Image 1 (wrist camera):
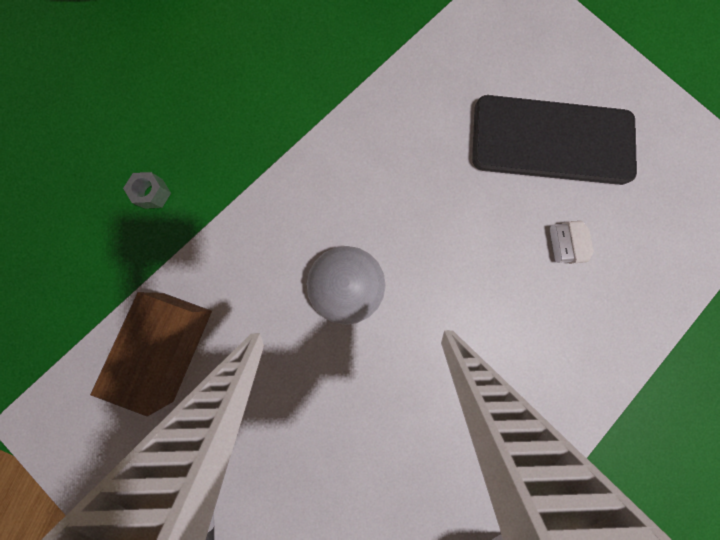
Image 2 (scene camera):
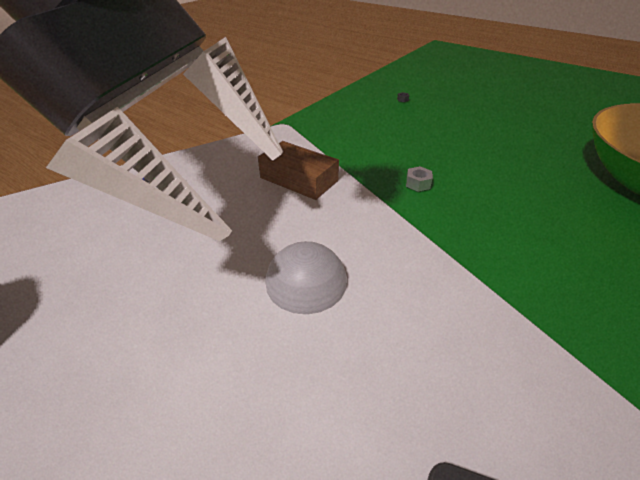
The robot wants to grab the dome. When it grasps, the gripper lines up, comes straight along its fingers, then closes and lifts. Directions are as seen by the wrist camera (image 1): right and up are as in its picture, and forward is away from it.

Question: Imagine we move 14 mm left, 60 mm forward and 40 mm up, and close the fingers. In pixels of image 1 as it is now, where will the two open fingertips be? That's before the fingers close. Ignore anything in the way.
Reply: (273, 264) and (397, 263)

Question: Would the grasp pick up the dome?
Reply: No
